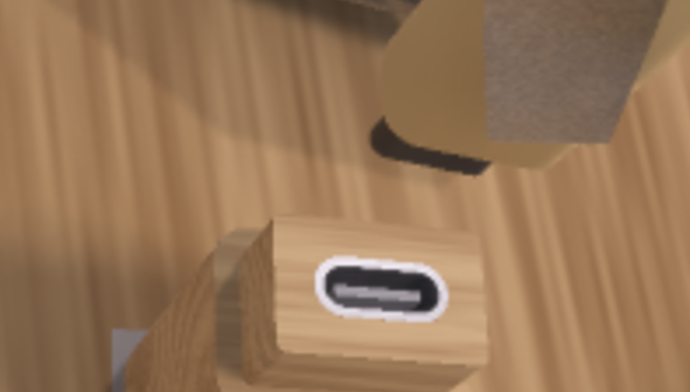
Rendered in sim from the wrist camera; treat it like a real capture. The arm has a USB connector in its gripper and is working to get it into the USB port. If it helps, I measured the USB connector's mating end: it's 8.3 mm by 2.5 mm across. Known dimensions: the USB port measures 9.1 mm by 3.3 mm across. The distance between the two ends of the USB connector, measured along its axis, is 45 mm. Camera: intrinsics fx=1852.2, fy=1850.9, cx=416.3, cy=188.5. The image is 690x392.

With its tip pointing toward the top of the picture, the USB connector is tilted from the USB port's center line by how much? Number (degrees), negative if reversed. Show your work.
Tip at (427, 151)
10 mm back along its center line: (491, 83)
If it were straight, that would be at (491, 83)
The difference has a component of 0.0 px toward the top of the picture
At about 14.71 px/mm, that's 0.0 / 14.71 = 0.0 mm
Its rear end leans asin(0.0 / 10) = 0° that way
=> 0

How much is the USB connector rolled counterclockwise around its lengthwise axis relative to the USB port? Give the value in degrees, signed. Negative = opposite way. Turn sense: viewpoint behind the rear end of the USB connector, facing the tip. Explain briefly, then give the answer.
Across its tip, its midline runs from (368, 138) to (485, 163)
Matched to the USB port, that would run from (368, 144) to (485, 158)
So it's rolled about 5° clockwise
=> -5

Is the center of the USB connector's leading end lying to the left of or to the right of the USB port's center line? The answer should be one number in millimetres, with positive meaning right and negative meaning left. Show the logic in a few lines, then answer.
Tip at (427, 151), USB port at (381, 289)
Gap along the axis ≈ 17.7 mm
Pushed straight in, it lands at (334, 250)
Its miss has a component of 48.5 px left
Scale that way ≈ 13.05 px/mm
Offset = 48.5 / 13.05 = 3.7 mm
=> -3.7

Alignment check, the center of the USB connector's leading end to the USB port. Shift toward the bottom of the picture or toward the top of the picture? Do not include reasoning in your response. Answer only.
Down
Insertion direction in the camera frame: [-0.38, 0.39, 0.84]
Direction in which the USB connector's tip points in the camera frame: [-0.38, 0.39, 0.84]
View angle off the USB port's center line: 30°
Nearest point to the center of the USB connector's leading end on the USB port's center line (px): (480, 195)
